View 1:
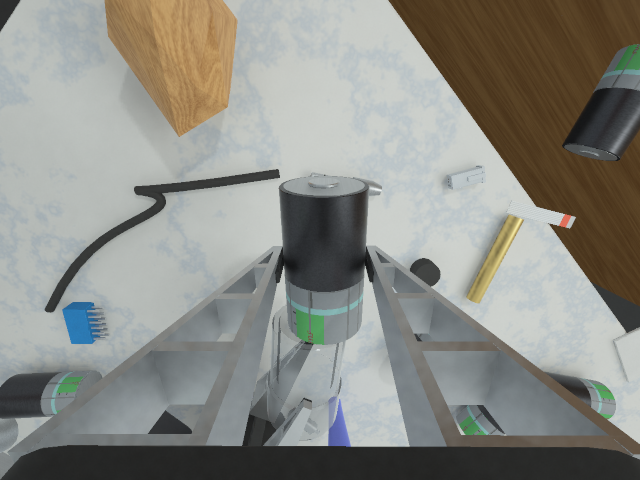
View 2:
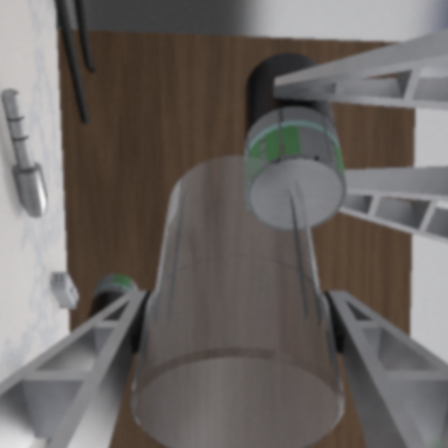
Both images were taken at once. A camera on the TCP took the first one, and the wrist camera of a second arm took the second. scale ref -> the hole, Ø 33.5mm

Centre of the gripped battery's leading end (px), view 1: [324, 318]
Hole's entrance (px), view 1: [310, 321]
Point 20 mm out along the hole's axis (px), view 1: [313, 290]
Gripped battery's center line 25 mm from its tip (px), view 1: [324, 270]
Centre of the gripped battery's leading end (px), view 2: [295, 196]
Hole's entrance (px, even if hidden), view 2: [237, 215]
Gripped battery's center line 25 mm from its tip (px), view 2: [291, 148]
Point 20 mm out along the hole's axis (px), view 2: [237, 176]
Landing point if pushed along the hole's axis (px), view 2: [300, 231]
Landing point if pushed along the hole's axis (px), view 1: [321, 349]
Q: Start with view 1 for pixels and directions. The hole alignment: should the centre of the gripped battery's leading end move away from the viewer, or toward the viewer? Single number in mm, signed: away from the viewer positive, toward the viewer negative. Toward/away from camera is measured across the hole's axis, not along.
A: 19
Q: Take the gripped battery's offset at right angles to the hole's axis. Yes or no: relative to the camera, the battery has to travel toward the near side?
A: No
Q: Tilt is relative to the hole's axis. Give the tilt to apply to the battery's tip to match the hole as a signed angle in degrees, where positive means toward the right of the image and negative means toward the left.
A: -6°
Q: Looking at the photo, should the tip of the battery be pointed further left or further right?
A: It should be pointed further left.
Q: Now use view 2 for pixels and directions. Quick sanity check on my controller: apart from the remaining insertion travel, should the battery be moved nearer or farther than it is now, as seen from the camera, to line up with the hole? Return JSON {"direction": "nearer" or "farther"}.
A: {"direction": "nearer"}
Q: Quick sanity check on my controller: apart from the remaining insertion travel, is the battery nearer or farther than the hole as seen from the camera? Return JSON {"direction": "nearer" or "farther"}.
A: {"direction": "farther"}
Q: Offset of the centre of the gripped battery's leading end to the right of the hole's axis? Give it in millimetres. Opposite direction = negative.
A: 18
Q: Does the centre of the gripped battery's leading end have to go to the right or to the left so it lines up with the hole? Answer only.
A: Left
